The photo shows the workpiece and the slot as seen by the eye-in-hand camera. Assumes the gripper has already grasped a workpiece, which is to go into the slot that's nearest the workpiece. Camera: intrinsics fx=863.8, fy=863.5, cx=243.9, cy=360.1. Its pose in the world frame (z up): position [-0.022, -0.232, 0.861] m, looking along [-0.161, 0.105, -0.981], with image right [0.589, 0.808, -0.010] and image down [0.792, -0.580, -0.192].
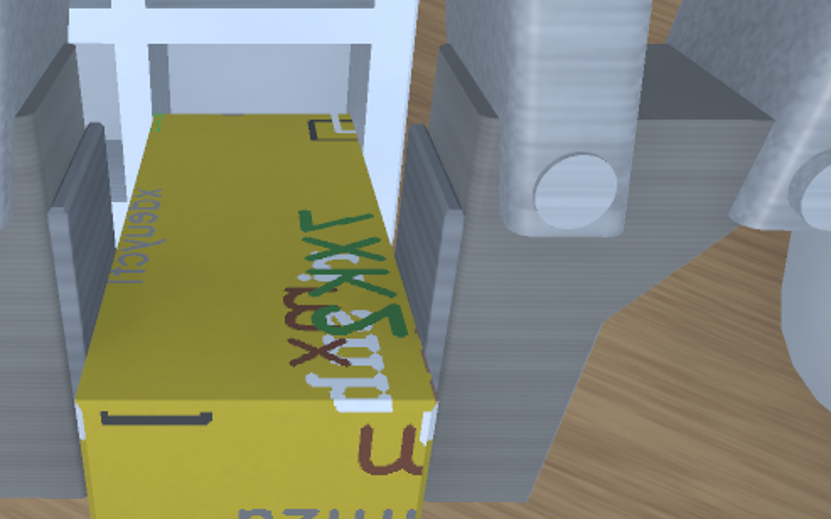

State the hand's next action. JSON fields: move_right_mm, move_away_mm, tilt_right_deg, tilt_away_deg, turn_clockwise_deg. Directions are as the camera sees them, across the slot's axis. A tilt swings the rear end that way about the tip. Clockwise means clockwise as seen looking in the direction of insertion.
{"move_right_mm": 0.8, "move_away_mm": 0.2, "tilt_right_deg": -1, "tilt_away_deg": 0, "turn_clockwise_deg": 0}
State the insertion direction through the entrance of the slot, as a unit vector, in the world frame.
[-0.57, 0.42, -0.71]
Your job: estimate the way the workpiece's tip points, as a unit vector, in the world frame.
[-0.57, 0.41, -0.71]
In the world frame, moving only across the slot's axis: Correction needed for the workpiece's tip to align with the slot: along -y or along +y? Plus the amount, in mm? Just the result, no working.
0.6 mm +y
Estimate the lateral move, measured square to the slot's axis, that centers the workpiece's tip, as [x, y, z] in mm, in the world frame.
[0.6, 0.6, -0.1]
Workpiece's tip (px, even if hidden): [252, 175]
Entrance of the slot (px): [258, 127]
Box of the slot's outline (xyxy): [147, 43, 371, 203]
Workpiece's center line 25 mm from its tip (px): [253, 270]
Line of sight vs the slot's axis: 18.7°
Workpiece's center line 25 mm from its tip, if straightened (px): [250, 270]
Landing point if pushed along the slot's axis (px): [252, 125]
